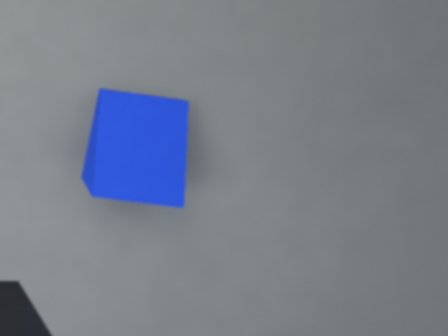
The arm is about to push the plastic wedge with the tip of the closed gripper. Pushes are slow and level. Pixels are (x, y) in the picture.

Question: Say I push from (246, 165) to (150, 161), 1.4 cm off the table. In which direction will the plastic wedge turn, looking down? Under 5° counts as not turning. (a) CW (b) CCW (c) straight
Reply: c
